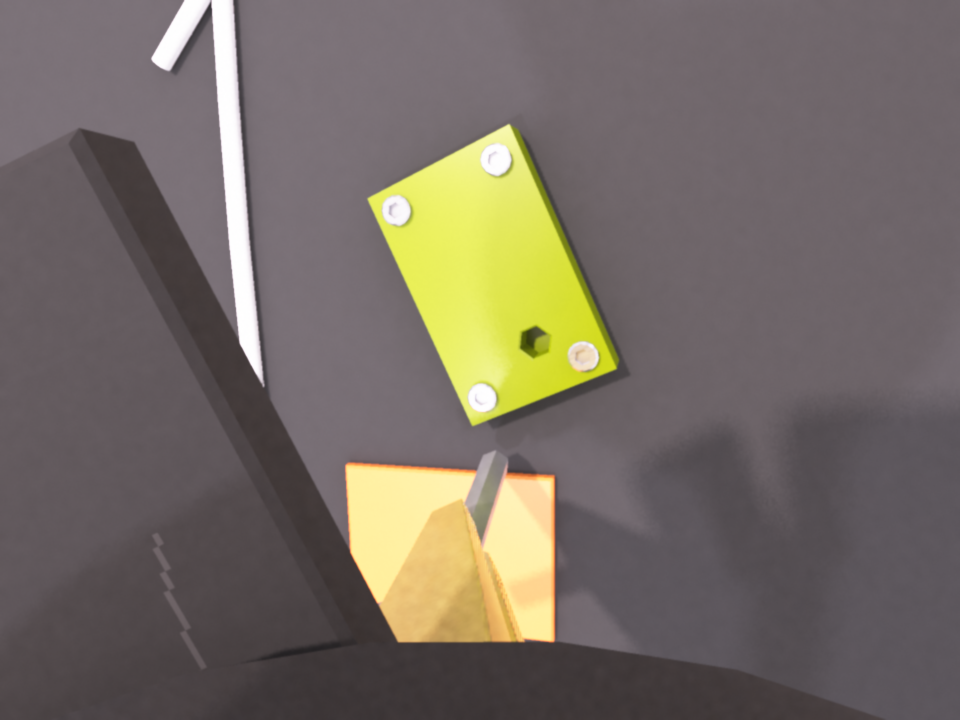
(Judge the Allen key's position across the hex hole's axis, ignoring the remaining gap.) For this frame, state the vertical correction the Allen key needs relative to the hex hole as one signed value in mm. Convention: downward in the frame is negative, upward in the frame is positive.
+28.9 mm
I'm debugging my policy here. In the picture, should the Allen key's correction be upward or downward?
Upward
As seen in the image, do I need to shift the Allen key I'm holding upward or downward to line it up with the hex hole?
upward
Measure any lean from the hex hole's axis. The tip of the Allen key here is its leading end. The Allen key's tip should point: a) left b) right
b
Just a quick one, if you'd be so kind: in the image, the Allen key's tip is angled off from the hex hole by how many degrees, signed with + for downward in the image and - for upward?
-3.3°
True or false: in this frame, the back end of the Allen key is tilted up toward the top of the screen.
False
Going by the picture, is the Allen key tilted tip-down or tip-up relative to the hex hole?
tip-up
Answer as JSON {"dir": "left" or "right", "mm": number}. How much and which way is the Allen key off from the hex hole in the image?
{"dir": "left", "mm": 8.8}
